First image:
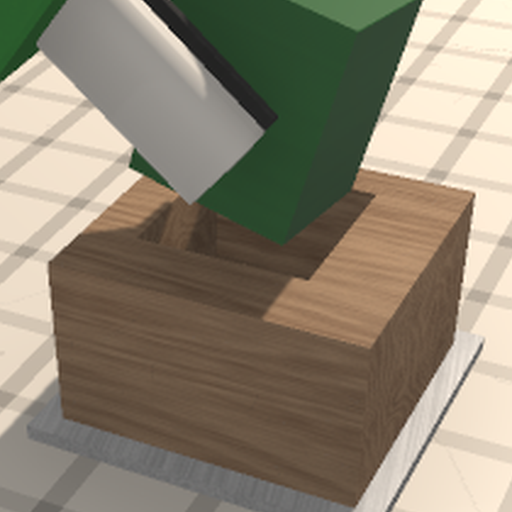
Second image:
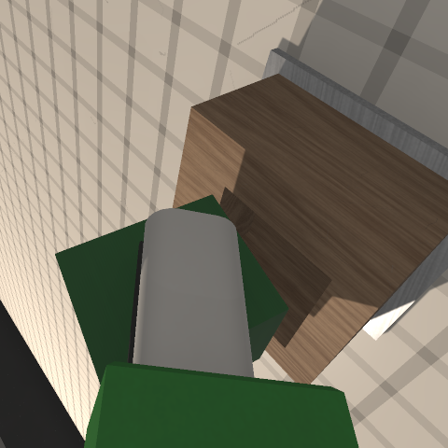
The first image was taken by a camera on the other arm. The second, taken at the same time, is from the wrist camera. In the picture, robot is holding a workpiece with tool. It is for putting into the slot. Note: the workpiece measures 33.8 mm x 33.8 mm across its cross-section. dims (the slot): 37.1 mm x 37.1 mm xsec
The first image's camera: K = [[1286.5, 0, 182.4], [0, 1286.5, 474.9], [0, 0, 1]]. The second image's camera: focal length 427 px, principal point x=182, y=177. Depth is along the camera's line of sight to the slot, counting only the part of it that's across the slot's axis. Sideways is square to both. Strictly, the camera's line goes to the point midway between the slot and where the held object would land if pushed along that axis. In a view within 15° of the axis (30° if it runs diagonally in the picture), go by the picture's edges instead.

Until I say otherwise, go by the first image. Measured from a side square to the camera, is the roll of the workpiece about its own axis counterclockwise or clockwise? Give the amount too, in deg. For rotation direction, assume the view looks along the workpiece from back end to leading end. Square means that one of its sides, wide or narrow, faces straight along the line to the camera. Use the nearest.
Clockwise, 19°
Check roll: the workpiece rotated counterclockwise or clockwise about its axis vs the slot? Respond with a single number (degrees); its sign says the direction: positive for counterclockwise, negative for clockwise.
-2
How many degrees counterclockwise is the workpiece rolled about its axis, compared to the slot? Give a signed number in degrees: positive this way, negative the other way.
-2
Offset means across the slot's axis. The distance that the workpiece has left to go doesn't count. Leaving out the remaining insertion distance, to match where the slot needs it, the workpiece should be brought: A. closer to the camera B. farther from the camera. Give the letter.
B
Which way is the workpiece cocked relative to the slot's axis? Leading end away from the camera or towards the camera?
Towards
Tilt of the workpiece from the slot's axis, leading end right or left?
Left
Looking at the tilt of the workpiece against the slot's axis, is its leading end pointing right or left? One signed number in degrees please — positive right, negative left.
-16
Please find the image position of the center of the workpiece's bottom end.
x=243, y=180
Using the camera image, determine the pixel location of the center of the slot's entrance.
x=259, y=215
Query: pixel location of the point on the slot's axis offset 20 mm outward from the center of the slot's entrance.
x=261, y=124
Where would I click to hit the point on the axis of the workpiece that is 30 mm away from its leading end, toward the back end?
x=289, y=33
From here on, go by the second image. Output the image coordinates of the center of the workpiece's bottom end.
x=237, y=278
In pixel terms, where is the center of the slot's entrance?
x=255, y=269
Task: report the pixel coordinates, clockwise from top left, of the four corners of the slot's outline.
x=224, y=186, x=332, y=280, x=284, y=348, x=202, y=262
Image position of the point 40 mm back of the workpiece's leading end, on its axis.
x=92, y=345
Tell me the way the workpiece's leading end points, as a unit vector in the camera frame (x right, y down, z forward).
[0.89, -0.32, 0.32]
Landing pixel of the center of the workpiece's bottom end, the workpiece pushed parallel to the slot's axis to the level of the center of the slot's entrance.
x=263, y=259
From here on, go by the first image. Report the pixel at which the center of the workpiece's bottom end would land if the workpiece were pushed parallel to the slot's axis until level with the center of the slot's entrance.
x=242, y=228
